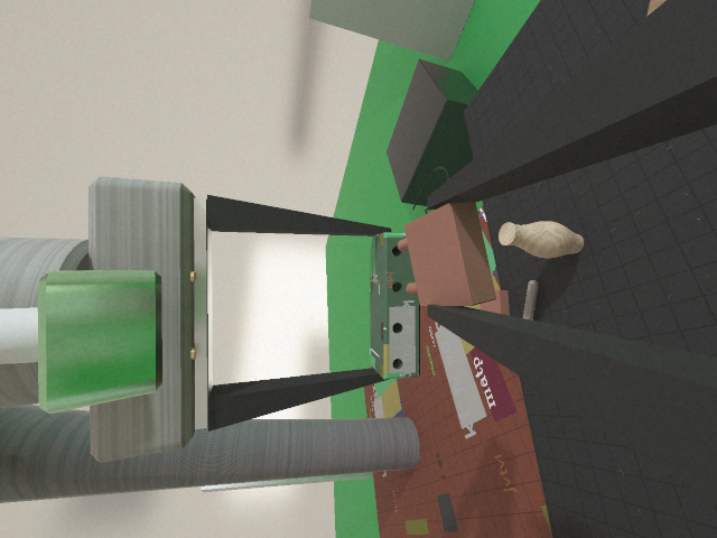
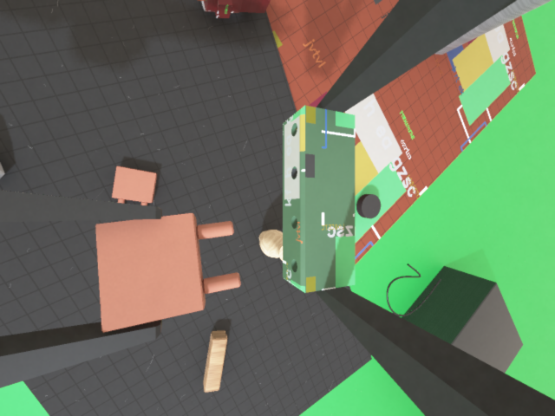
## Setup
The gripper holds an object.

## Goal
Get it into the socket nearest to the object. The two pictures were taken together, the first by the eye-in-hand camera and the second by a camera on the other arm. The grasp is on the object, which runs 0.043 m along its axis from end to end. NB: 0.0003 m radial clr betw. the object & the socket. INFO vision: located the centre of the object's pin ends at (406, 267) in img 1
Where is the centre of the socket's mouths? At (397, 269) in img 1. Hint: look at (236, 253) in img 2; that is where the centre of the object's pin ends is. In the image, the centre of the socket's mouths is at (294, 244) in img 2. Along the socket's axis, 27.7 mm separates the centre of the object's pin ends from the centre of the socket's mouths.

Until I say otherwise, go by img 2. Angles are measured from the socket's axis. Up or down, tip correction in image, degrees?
Down 5°
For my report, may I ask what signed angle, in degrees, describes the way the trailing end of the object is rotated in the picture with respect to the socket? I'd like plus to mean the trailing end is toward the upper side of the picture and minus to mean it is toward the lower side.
-5°
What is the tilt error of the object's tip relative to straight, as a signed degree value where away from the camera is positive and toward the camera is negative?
-8°
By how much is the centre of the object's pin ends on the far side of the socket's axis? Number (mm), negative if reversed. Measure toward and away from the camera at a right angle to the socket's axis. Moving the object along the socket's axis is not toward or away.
-6.1
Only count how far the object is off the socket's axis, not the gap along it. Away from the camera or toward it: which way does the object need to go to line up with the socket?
away
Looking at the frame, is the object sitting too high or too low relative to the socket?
Too low
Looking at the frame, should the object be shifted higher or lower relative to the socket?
Higher
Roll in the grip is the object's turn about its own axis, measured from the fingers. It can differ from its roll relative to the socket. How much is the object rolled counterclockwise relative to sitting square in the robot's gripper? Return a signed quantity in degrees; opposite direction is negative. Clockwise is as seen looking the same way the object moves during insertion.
9
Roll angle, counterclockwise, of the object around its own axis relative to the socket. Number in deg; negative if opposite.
10
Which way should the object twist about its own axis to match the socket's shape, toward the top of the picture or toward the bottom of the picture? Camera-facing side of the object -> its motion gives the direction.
Down
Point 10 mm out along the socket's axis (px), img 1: (404, 269)
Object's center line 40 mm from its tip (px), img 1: (468, 252)
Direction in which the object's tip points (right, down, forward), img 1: [-0.35, 0.11, 0.93]
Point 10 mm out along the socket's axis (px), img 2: (273, 245)
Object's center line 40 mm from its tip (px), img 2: (114, 273)
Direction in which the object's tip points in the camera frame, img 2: [0.96, -0.12, 0.27]
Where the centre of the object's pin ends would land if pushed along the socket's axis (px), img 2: (301, 248)
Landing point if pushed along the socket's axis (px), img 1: (386, 267)
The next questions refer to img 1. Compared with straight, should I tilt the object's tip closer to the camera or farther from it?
Farther from the camera.
